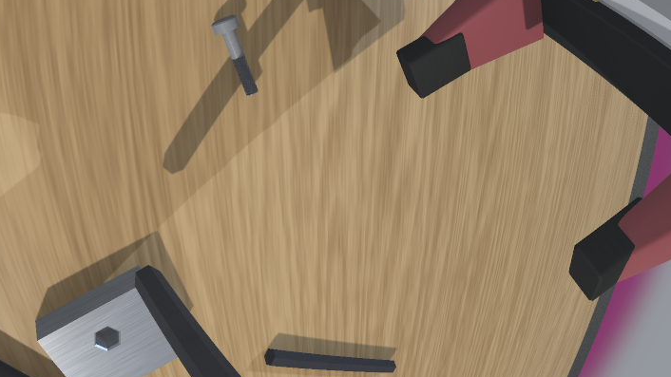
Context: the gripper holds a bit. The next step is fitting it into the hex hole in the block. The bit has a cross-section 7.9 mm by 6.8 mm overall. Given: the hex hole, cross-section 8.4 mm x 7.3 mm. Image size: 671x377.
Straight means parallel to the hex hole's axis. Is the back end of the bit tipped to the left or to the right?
right

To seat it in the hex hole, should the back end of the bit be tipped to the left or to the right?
left

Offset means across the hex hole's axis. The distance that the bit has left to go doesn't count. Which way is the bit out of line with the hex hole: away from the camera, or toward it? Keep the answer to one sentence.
It is out of line toward the camera.

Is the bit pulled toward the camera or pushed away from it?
pulled

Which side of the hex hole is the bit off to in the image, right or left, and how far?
Right, 17.1 mm

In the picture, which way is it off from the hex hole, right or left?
right
